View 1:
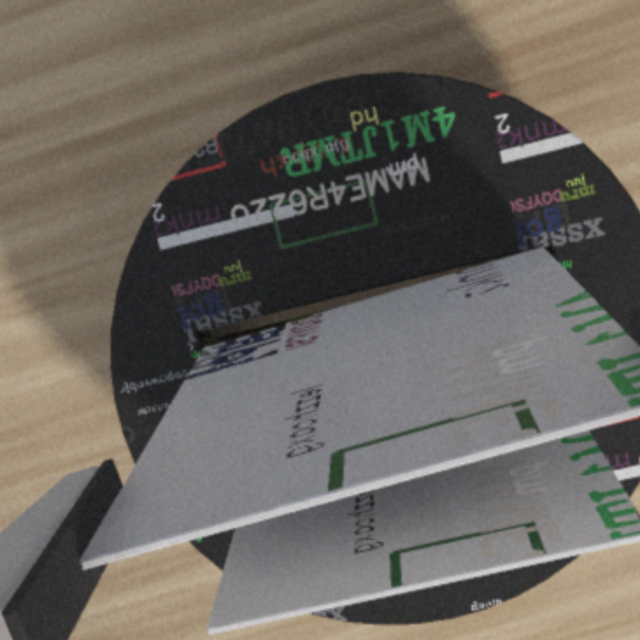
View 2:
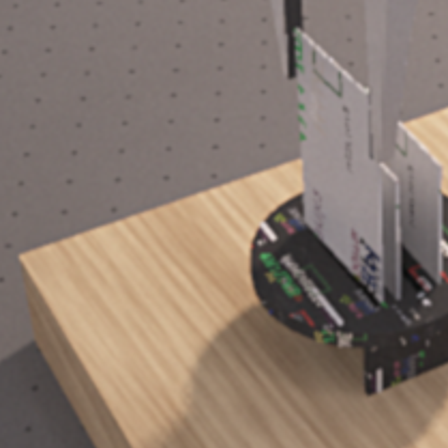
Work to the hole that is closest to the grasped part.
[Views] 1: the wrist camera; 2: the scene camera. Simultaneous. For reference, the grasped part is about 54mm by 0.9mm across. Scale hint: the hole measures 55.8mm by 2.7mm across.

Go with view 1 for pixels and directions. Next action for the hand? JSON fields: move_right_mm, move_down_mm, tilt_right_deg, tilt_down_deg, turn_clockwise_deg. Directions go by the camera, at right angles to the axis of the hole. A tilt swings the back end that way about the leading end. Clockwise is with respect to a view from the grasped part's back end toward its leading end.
{"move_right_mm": 0.2, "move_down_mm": -0.3, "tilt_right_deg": 0, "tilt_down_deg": 0, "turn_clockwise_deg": 3}

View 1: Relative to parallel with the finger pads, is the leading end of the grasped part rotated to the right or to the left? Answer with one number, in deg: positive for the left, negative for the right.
0
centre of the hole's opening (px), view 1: (372, 298)
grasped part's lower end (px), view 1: (371, 300)
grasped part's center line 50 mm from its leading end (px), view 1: (372, 381)
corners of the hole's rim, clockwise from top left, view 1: (196, 332), (551, 245), (554, 263), (200, 349)
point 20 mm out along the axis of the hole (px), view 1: (373, 324)
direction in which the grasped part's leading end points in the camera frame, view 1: [0.03, -0.31, 0.95]
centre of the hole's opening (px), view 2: (341, 260)
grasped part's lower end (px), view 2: (342, 260)
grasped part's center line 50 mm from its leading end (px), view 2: (338, 150)
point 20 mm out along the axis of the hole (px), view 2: (340, 218)
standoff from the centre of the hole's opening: 0.2 mm
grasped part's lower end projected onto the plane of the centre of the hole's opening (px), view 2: (342, 261)
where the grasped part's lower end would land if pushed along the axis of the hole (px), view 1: (371, 300)
